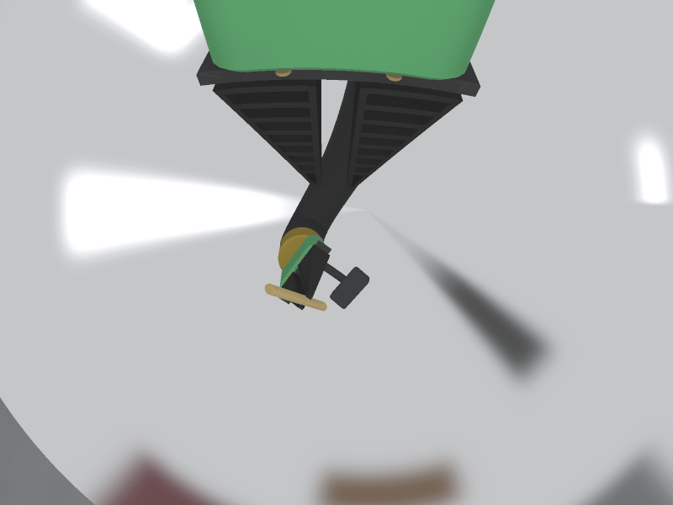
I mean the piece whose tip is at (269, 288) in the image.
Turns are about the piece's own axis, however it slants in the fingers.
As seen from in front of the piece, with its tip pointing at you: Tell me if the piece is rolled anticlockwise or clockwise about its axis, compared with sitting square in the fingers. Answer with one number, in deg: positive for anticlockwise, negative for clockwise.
18.7
